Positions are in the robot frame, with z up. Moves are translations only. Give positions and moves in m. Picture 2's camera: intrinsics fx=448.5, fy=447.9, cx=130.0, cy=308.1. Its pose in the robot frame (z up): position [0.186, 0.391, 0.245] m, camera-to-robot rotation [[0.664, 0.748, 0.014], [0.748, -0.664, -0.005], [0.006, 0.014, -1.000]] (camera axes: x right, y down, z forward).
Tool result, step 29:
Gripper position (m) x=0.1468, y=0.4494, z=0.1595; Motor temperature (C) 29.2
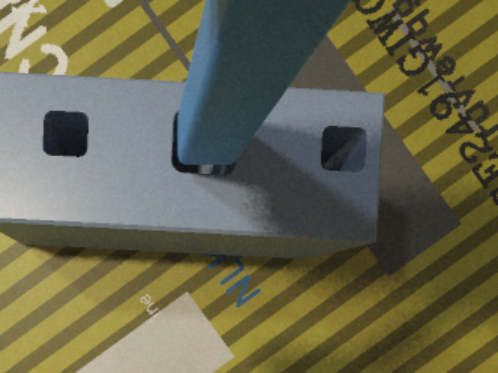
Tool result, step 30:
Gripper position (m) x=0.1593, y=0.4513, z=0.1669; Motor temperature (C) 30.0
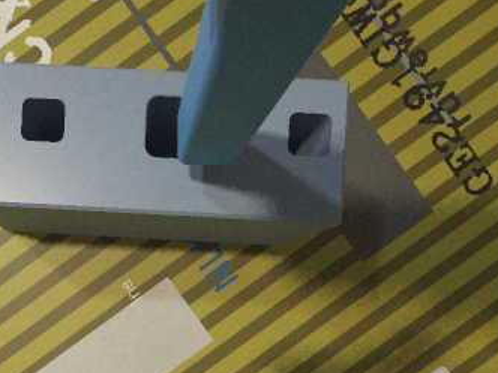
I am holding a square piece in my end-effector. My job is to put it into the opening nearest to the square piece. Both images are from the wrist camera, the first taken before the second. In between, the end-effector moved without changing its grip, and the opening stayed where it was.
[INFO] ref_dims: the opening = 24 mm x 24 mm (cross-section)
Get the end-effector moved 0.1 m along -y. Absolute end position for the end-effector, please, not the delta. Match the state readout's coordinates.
x=0.1593, y=0.3513, z=0.1669

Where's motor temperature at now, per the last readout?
30.0 C

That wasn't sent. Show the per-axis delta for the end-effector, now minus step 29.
x=0.0125, y=0.0019, z=0.0074
